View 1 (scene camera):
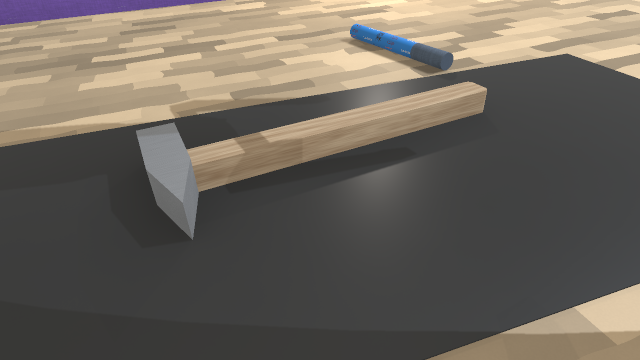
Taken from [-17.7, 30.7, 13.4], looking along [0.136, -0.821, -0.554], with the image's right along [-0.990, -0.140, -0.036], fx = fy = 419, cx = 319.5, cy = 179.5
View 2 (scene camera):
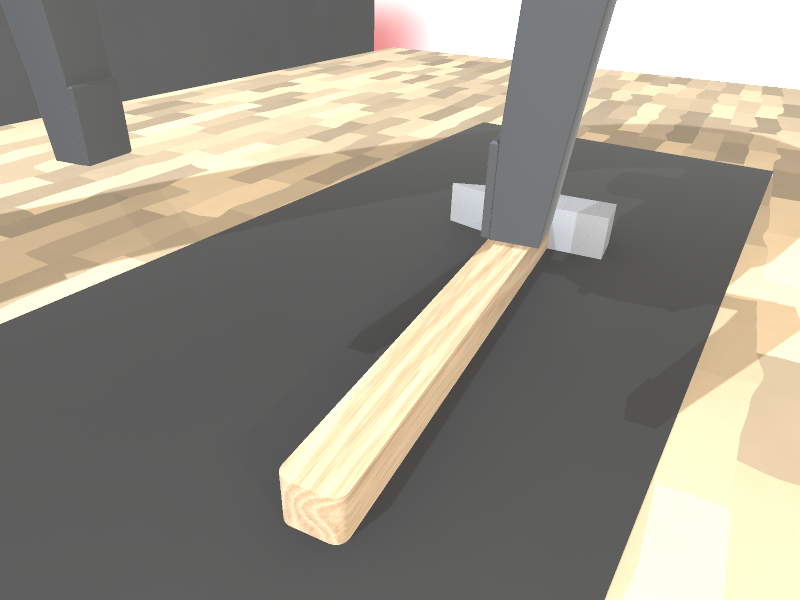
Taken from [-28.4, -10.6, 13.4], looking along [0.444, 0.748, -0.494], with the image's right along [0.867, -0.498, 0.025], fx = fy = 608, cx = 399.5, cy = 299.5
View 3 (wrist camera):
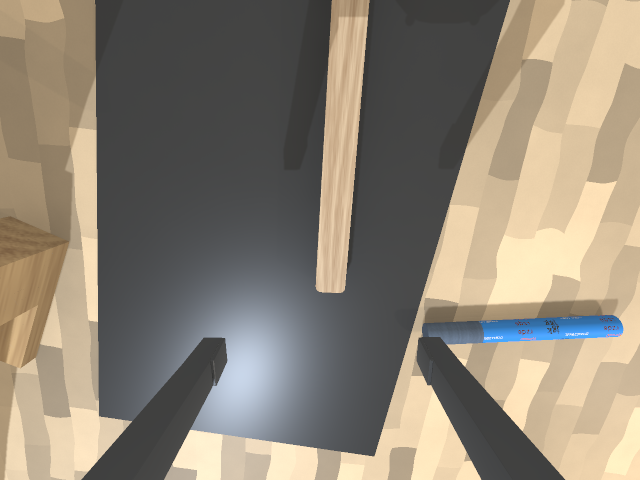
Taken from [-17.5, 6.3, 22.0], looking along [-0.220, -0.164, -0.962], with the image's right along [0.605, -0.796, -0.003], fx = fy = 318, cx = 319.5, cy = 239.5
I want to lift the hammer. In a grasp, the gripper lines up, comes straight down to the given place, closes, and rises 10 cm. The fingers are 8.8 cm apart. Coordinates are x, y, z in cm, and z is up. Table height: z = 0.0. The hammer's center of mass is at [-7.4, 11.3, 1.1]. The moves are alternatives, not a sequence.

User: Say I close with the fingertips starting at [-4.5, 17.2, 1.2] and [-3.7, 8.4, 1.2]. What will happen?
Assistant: It slips out as the fingers close.

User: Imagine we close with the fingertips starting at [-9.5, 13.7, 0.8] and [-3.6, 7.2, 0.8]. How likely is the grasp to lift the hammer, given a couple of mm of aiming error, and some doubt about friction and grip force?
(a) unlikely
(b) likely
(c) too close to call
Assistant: b

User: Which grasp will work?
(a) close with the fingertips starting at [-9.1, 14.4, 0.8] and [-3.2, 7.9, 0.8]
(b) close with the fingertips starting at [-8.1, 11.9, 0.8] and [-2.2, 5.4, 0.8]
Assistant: (a)

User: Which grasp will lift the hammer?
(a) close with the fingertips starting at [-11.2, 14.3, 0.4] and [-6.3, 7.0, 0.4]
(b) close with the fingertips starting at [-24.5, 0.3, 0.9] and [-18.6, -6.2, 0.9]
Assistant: (a)
